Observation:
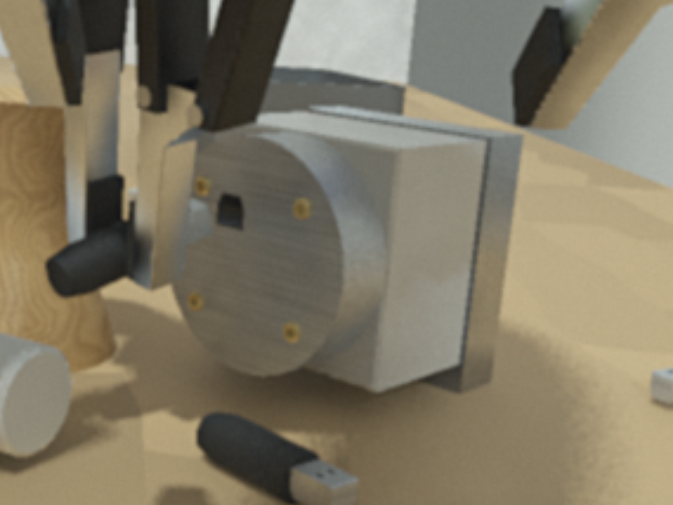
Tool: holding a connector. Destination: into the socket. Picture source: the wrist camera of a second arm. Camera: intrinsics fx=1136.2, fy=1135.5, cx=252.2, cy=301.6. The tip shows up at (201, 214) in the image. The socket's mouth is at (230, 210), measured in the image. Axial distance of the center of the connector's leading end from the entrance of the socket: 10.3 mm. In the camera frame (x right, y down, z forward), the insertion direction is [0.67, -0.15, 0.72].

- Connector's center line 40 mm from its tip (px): (67, 273)
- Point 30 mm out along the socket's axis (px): (142, 222)
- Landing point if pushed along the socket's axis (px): (230, 211)
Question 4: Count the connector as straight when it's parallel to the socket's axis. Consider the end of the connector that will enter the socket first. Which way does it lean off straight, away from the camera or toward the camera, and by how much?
Toward the camera, 10°
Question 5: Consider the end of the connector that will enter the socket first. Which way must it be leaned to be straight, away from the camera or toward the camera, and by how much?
Away from the camera, 10°
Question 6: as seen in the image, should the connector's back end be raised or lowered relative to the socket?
it should be raised.
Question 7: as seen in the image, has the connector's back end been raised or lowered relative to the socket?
it's been lowered.
